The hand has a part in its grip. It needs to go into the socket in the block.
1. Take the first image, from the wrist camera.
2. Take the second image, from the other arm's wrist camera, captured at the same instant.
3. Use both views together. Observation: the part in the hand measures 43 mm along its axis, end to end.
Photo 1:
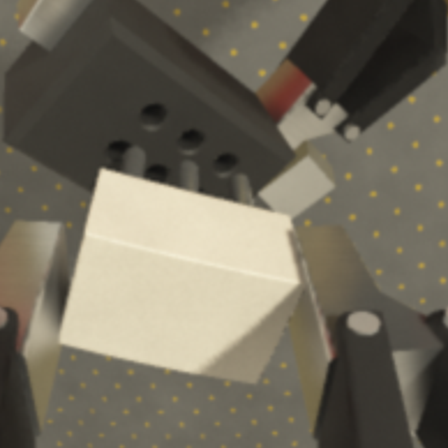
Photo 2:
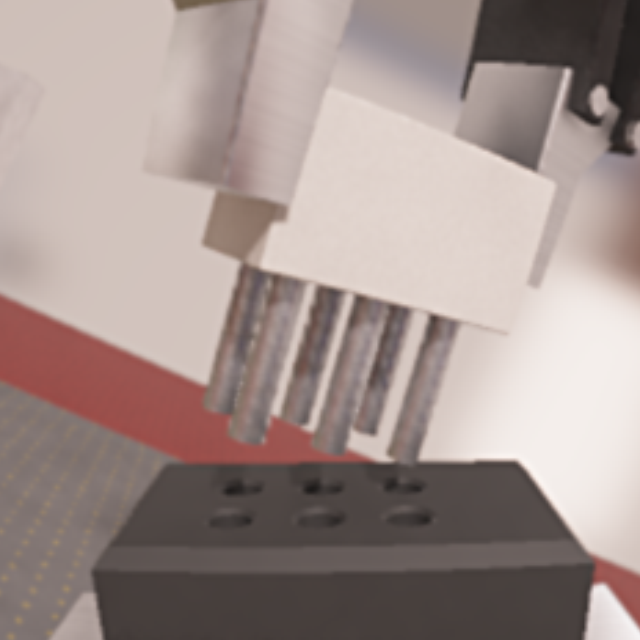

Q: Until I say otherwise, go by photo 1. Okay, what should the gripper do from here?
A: Swing the part's tail end 10 deg to the right and 13 deg further from the camera, pivoting on its tip. Twist it 26 deg clockwise, as seen from its tail end. Move the part 1.5 mm to the right and 2.4 mm nearer to the camera. Then guide it straight in.
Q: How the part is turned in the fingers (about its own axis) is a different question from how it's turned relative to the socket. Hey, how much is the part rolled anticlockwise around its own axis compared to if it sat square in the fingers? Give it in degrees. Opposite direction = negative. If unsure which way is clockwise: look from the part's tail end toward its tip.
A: -15
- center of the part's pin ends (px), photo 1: (179, 192)
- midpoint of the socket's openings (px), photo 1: (174, 159)
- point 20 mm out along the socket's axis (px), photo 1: (194, 214)
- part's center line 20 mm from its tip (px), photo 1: (178, 241)
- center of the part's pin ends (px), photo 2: (310, 434)
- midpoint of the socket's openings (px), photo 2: (320, 501)
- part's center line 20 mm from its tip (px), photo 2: (349, 297)
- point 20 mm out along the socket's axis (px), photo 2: (317, 361)
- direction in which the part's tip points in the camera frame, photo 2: [-0.28, 0.94, 0.21]
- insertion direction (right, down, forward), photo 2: [0.01, 0.96, 0.26]
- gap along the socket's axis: 9.2 mm
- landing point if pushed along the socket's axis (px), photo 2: (311, 495)
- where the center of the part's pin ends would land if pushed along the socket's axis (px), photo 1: (170, 168)
